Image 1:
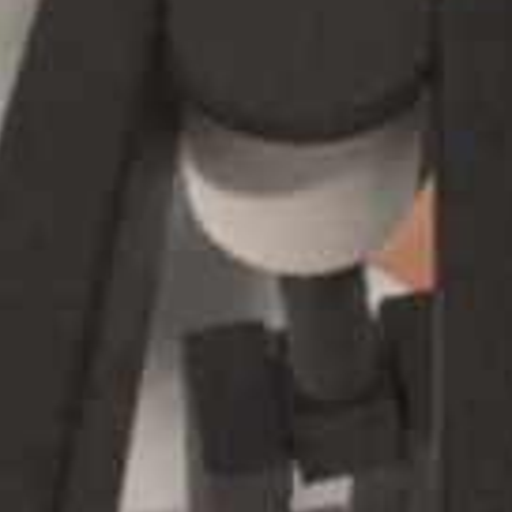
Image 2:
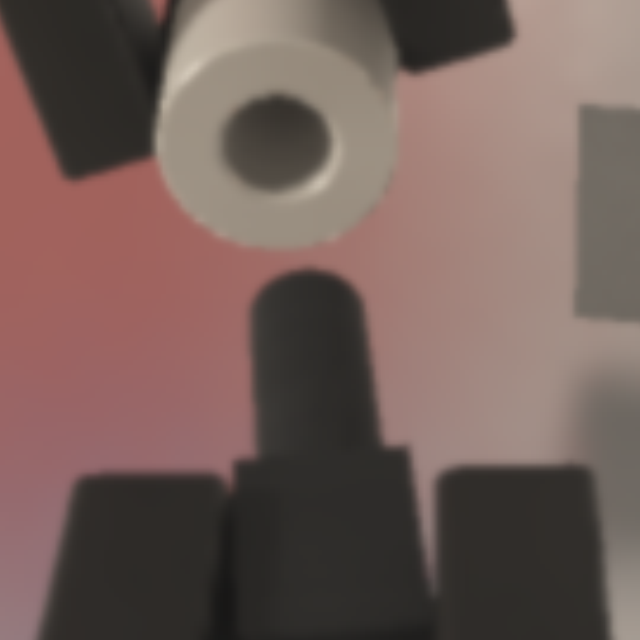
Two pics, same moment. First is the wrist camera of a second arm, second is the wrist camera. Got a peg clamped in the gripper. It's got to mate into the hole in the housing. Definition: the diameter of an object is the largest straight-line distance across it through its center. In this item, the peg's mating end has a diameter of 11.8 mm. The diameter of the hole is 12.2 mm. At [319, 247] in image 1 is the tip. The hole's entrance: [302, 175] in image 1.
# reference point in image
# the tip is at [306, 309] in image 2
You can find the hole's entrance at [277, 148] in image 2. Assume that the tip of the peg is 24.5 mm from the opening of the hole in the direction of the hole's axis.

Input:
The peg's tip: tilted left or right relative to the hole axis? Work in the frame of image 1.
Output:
left

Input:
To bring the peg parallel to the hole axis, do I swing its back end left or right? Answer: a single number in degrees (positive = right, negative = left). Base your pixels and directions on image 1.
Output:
-4

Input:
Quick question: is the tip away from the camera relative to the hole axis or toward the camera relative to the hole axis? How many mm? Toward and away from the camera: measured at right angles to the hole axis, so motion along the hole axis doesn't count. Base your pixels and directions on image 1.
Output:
away, 5 mm

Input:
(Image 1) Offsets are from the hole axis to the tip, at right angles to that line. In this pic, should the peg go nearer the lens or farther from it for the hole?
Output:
Nearer

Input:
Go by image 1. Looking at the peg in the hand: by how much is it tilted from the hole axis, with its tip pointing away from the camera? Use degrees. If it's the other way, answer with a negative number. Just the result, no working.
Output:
-1

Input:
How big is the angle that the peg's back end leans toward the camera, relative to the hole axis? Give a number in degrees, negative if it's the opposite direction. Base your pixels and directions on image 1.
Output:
-1
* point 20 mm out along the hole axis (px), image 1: [302, 265]
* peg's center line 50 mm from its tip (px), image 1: [338, 416]
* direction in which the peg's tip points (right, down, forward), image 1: [-0.06, -0.66, -0.75]
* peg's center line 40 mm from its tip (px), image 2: [331, 572]
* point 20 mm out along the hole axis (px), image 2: [272, 247]
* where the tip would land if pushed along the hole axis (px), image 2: [310, 184]
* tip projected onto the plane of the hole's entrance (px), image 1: [321, 137]

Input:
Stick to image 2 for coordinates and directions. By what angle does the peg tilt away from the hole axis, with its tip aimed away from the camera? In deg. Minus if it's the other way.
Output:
0

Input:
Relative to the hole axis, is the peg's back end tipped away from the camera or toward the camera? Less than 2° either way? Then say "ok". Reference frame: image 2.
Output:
ok
